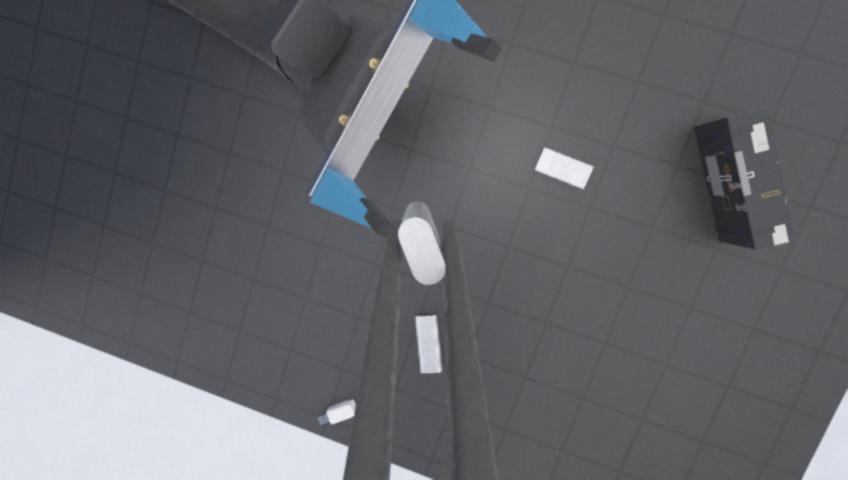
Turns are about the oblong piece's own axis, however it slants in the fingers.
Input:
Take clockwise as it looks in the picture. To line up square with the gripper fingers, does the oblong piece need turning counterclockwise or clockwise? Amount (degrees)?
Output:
clockwise, 21 degrees
